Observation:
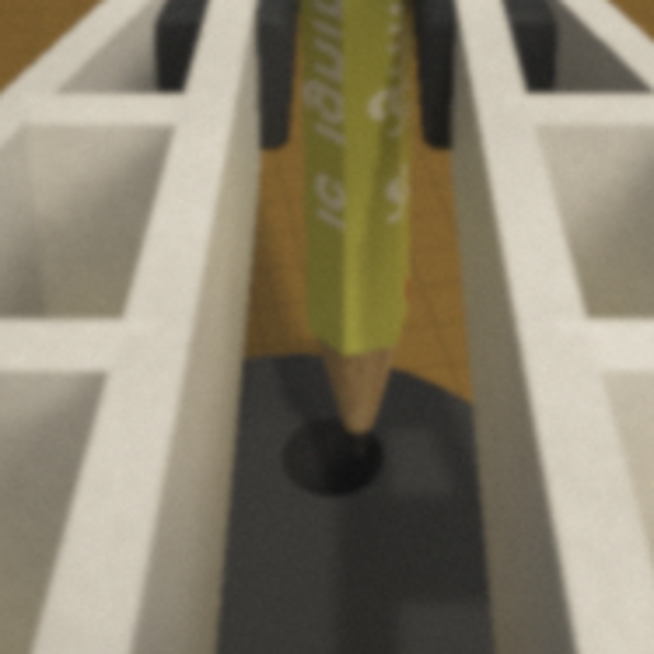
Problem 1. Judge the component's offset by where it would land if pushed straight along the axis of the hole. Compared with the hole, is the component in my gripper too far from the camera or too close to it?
It's too close to the camera.
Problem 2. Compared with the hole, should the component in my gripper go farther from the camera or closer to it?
It should go farther from the camera.
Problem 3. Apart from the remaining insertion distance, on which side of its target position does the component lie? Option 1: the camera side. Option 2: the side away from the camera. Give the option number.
1
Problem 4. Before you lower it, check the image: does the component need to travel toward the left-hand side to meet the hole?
Yes
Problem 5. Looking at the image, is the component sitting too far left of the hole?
No
